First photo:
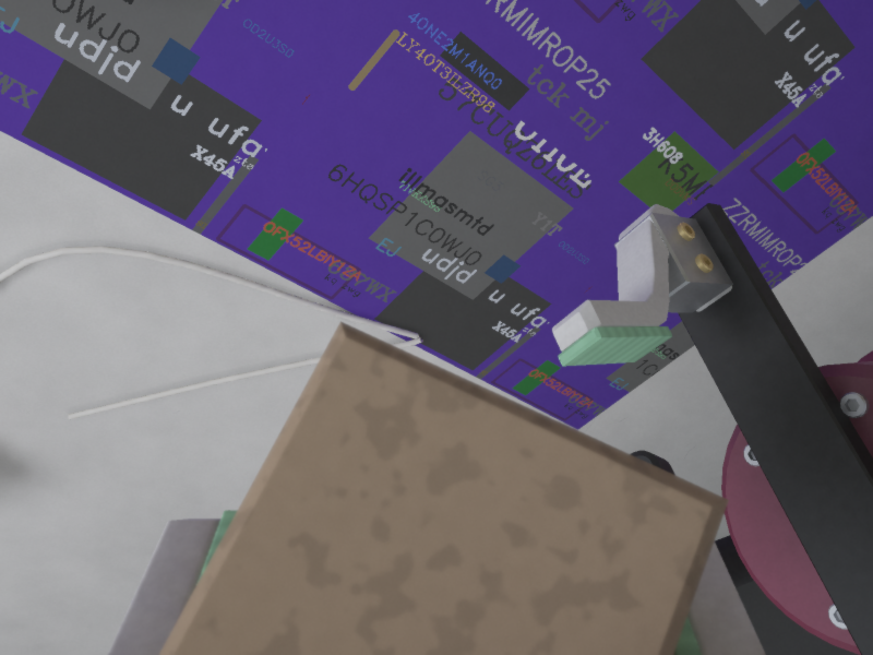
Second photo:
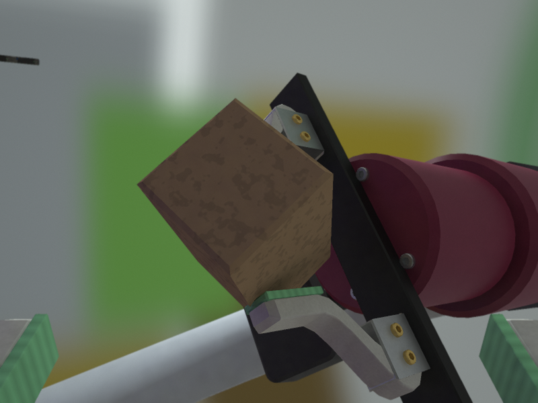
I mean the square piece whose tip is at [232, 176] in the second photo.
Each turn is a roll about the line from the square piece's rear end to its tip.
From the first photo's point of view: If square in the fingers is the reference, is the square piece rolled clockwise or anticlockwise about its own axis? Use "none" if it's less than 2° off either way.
Clockwise
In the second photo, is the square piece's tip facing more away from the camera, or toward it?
Toward
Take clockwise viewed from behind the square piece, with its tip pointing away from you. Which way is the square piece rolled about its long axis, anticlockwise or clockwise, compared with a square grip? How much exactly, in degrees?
Clockwise, 26°
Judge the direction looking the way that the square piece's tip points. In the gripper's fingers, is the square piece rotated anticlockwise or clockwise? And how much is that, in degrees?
Clockwise, 26°
